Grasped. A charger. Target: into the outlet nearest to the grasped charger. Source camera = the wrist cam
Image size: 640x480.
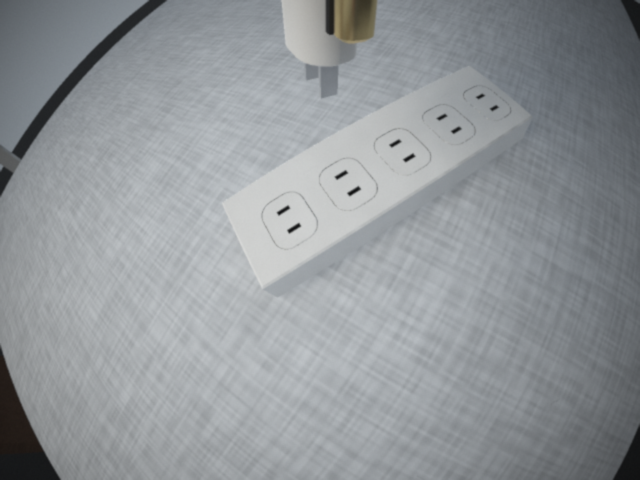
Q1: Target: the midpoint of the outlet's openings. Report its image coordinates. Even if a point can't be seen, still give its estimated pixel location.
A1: (347, 182)

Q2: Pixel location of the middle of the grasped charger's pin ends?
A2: (320, 86)

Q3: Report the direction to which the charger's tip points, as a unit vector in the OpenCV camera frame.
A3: [0.03, 0.46, 0.89]

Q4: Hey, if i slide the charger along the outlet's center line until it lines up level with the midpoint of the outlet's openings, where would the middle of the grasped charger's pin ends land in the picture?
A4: (345, 182)

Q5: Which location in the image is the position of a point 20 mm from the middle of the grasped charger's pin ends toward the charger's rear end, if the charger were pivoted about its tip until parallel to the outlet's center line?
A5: (307, 41)

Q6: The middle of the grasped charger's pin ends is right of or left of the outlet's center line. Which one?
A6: left

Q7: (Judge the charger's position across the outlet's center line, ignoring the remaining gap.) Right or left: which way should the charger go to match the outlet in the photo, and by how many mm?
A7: Right, 0.9 mm

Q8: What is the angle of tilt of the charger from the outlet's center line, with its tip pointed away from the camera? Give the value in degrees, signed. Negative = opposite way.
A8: -4

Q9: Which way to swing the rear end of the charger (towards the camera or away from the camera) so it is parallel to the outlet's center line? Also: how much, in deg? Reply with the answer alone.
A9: 4° towards

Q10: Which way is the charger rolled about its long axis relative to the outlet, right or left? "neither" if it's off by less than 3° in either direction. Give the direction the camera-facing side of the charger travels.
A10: left

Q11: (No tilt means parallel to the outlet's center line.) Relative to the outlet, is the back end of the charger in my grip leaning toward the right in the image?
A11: Yes

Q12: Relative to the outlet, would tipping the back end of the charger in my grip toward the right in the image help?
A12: No

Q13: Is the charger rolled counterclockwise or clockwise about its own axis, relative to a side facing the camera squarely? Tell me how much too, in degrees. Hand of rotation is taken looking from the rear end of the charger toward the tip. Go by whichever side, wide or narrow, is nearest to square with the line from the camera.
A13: 24° counterclockwise
